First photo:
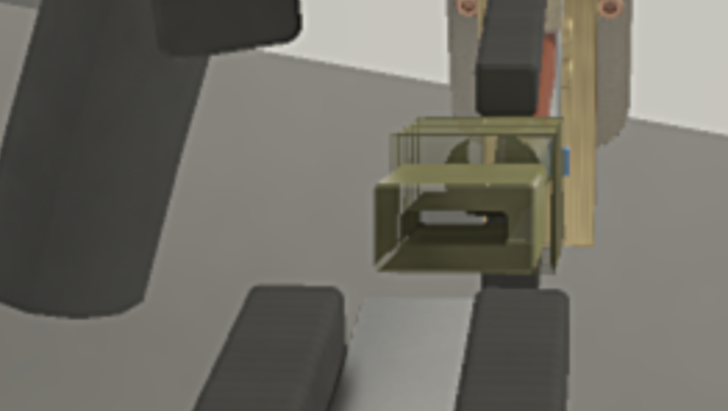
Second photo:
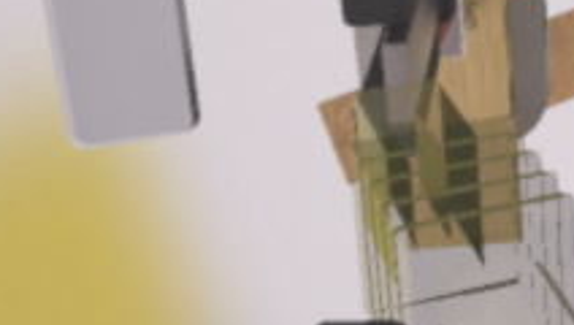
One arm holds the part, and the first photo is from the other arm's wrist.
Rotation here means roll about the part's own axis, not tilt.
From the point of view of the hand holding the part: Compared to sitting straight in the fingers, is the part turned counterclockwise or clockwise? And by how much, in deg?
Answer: 2° clockwise
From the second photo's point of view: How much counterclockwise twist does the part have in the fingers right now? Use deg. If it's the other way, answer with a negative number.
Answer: -2
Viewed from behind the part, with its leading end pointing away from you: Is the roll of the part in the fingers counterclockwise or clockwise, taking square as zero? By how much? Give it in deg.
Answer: 2° clockwise
